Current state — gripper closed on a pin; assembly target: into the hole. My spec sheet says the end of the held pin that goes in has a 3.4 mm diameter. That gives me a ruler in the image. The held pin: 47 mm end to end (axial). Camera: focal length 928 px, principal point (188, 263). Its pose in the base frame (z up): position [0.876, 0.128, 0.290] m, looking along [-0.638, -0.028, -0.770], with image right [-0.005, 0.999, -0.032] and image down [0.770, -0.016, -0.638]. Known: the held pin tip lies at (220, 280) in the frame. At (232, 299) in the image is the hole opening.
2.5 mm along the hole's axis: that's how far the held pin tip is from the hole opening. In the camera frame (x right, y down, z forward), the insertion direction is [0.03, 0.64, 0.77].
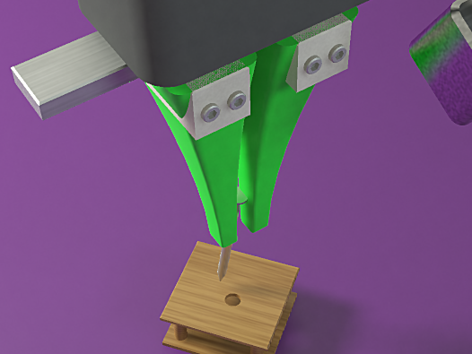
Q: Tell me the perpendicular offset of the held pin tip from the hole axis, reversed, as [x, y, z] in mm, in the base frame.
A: [7.1, 4.5, 0.0]
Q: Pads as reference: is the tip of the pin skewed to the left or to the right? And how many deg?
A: 9 deg left
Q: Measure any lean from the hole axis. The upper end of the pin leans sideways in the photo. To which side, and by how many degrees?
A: Right, 7°
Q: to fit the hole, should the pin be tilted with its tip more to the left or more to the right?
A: right
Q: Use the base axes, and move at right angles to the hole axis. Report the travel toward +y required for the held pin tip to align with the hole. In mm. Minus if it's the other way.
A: +4.5
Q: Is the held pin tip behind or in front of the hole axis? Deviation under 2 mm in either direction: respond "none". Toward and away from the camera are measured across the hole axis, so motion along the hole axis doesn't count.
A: Behind
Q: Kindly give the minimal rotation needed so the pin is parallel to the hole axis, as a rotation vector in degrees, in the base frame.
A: [7, 0, 0]
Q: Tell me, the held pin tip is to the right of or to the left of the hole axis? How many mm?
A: 4.7 mm left
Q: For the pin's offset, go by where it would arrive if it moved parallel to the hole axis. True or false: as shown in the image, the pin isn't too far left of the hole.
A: False
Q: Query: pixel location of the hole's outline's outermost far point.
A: (232, 293)
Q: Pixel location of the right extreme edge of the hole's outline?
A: (241, 299)
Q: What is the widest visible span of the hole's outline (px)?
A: 16
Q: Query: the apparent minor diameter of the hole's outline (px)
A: 13
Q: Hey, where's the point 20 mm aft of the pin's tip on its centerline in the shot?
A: (227, 246)
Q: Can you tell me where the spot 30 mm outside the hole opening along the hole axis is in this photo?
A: (233, 246)
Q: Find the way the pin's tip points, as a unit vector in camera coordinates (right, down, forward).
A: [-0.09, 0.63, 0.77]
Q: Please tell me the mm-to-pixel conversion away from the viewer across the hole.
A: 2.2
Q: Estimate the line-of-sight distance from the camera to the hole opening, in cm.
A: 34.3 cm
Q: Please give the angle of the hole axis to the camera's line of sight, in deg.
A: 37
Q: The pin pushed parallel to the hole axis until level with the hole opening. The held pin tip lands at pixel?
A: (220, 284)
